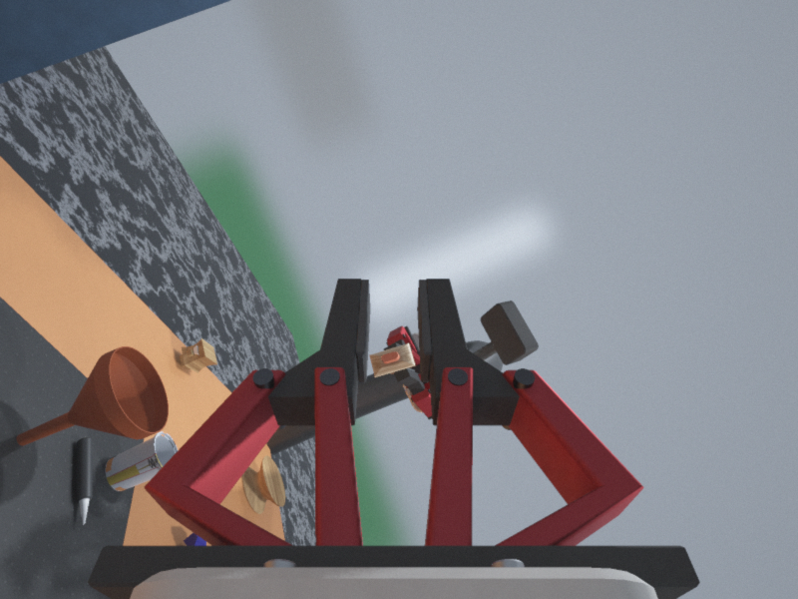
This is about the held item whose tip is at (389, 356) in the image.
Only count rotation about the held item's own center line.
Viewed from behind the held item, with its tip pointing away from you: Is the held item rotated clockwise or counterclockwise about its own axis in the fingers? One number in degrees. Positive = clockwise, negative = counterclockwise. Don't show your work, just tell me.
-8.5
